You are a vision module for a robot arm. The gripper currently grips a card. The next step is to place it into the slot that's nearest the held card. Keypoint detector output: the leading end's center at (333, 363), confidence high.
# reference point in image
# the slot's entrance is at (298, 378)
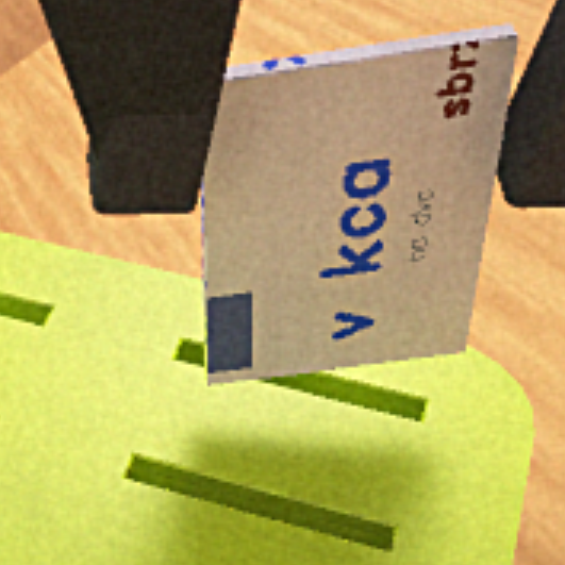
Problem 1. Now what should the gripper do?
Swing the card's back end 9° right, pivoting on its leading end. Turn it 23° clockwise, as seen from its back end. Shift the card 0.0028 m left and 0.0028 m away from the camera. Then slide it straight in.
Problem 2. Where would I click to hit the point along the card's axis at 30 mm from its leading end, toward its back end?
(354, 76)
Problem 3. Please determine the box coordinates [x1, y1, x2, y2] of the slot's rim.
[174, 338, 426, 420]
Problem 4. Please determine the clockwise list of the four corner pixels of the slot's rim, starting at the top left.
(182, 338), (426, 399), (421, 420), (174, 357)
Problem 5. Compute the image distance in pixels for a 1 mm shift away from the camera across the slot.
6.9
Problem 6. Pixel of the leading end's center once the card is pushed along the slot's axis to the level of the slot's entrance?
(321, 404)
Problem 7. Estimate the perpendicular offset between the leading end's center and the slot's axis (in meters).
0.0040 m
